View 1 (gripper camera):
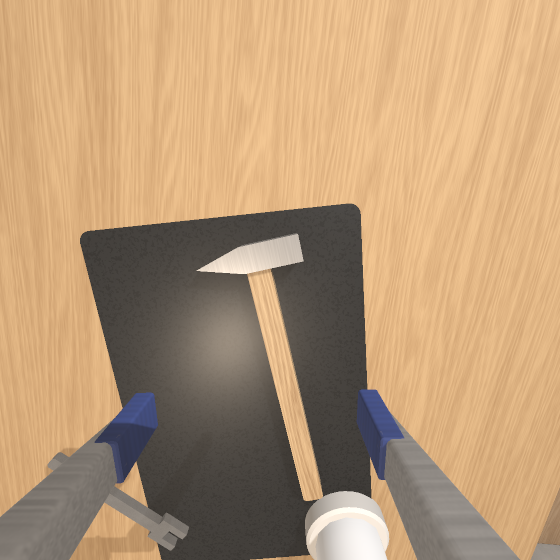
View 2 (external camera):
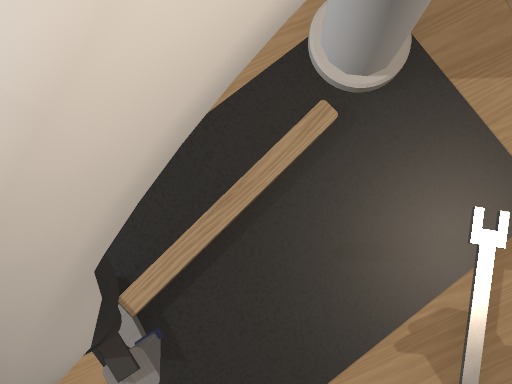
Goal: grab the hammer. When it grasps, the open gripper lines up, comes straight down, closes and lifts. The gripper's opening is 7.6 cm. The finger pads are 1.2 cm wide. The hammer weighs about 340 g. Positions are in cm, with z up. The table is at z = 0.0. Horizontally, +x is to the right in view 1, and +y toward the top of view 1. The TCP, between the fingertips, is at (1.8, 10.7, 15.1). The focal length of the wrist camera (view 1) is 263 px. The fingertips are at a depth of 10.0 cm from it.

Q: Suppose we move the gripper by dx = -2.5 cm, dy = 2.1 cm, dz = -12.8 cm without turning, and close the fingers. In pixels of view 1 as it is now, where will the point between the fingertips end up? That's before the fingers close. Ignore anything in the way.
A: (239, 281)

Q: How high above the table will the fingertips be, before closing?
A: 2.2 cm

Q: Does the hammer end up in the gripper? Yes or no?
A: No

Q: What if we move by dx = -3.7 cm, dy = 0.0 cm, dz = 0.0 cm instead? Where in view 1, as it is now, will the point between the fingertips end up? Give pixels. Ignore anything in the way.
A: (157, 407)

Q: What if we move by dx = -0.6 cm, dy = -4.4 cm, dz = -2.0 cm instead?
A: (249, 459)

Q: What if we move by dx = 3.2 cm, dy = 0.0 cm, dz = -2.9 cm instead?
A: (326, 367)

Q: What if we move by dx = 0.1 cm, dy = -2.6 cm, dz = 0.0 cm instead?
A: (259, 464)
